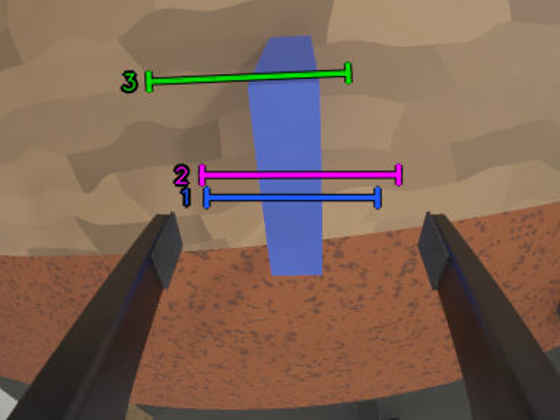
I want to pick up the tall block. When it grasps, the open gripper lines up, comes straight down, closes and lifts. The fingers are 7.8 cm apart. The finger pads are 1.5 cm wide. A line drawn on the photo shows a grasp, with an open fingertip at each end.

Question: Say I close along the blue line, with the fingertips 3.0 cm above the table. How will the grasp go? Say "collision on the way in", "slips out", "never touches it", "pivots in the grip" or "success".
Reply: success
